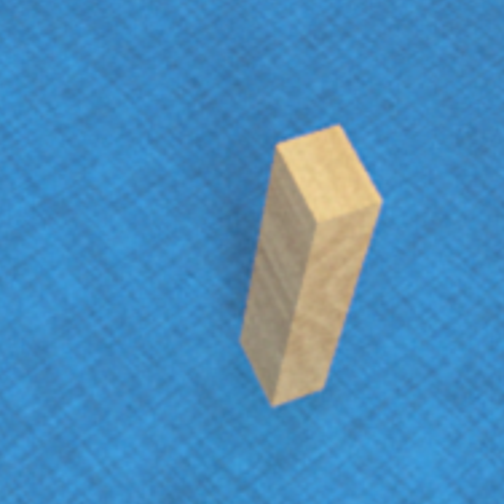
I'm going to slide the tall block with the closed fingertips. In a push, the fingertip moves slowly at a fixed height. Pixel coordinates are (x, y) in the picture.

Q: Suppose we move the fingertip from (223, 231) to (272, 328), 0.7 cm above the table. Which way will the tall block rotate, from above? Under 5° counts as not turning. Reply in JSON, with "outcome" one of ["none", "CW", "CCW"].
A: {"outcome": "none"}
